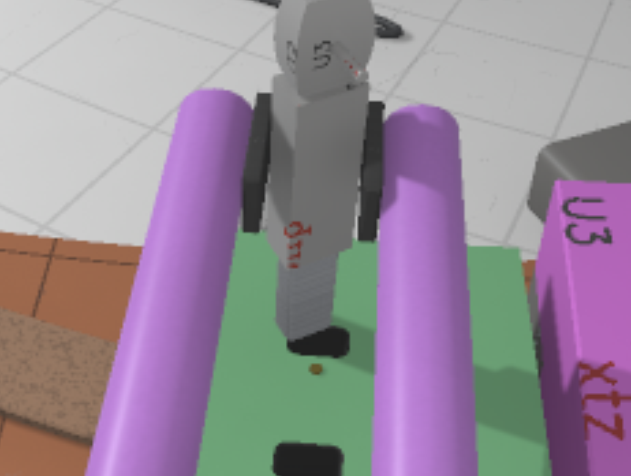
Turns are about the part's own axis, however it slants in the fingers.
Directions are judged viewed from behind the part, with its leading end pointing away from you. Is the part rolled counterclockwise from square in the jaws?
yes
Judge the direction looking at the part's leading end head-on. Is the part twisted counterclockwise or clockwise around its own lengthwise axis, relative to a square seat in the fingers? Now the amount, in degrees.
clockwise, 32°
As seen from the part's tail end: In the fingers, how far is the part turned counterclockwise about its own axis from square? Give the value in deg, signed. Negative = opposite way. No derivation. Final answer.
32
